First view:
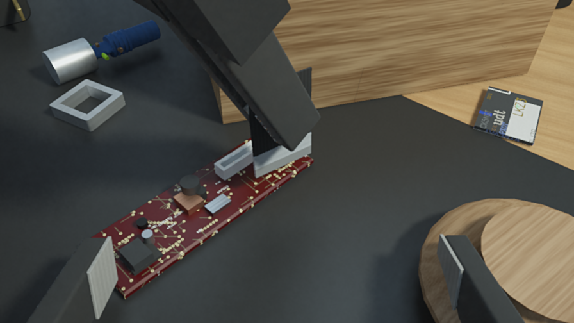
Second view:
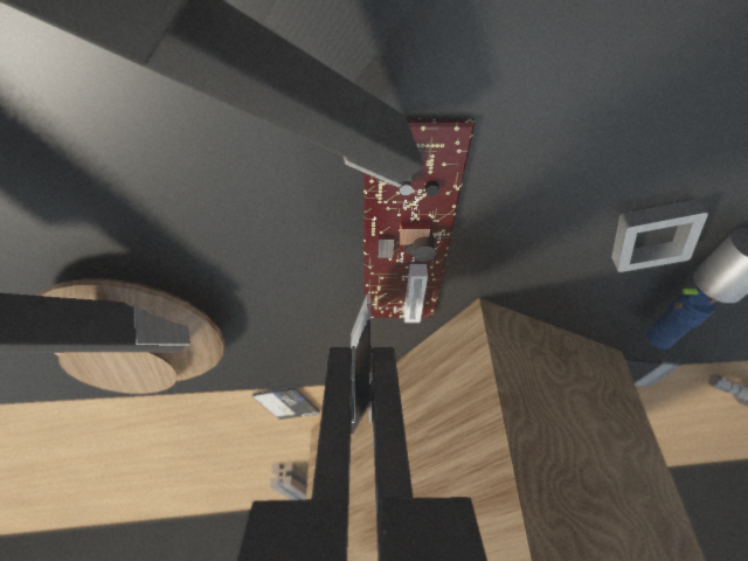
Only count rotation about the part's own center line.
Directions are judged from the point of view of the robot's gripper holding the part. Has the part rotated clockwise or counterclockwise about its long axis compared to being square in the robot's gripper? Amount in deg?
13.9 deg clockwise
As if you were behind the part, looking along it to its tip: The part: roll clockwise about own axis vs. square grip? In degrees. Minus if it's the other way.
13.9
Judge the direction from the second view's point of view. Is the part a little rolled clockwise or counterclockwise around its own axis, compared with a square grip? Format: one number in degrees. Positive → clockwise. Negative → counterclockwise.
13.9
